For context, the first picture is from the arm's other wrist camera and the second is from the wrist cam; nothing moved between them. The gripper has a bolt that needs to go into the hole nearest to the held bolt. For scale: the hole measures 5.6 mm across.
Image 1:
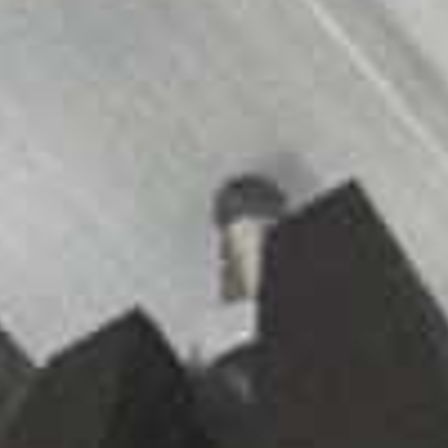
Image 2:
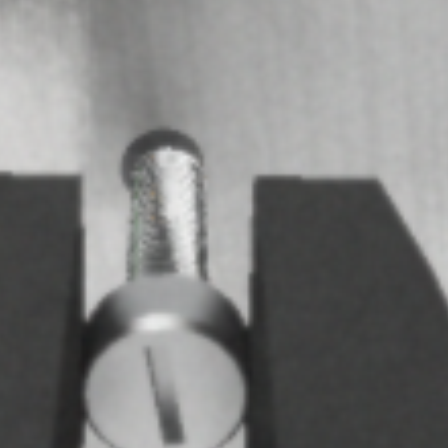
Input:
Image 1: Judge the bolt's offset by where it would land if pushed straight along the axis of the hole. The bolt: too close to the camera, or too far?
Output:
Too far
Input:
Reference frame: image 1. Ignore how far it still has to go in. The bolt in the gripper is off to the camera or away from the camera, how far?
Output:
Away from the camera, 0.7 mm.
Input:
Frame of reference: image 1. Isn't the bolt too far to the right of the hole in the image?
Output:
Yes
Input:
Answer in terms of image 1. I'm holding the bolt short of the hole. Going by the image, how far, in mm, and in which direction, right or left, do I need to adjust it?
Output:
0.9 mm, left
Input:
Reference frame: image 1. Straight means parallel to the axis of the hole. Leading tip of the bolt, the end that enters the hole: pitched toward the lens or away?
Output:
Away
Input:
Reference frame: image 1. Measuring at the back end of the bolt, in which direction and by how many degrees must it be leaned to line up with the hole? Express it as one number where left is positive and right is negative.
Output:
+6°
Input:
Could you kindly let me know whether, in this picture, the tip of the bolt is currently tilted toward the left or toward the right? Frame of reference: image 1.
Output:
The tip is tilted toward the left.
